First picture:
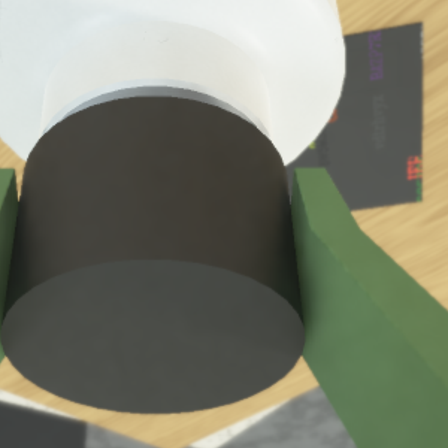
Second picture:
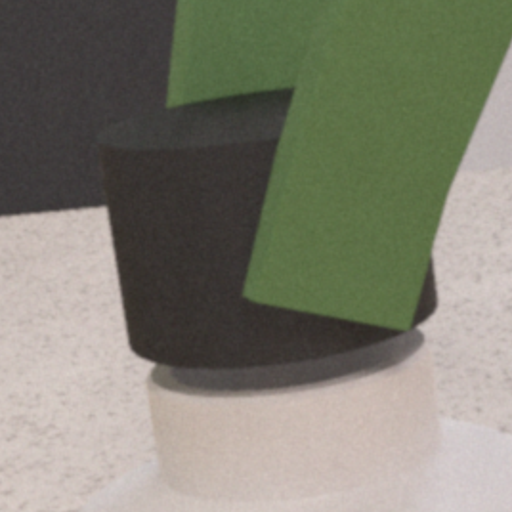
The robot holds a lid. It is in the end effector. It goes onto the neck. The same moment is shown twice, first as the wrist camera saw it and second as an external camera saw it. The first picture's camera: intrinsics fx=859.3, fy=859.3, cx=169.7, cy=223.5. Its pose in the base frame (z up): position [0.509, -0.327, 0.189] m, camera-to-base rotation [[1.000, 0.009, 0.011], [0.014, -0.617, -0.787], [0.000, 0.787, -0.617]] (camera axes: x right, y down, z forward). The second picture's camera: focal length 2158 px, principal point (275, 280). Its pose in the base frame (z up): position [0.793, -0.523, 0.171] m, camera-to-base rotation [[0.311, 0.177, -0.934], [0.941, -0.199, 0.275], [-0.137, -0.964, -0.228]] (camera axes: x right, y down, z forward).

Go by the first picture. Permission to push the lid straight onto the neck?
Yes. It's lined up and straight, so slide it straight on.
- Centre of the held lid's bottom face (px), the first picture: (155, 191)
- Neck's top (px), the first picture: (156, 170)
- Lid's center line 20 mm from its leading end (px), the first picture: (154, 290)
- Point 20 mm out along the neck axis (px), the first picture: (154, 265)
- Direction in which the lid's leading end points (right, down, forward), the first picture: [0.00, -0.79, 0.62]
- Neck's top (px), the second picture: (287, 354)
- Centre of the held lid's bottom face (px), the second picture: (283, 322)
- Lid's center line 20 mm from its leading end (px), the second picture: (264, 186)
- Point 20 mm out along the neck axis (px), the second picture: (268, 218)
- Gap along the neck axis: 4.7 mm
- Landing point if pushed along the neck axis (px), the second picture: (287, 354)
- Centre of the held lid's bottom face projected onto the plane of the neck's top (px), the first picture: (155, 170)
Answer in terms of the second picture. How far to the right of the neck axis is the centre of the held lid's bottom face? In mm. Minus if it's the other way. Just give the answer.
0.1
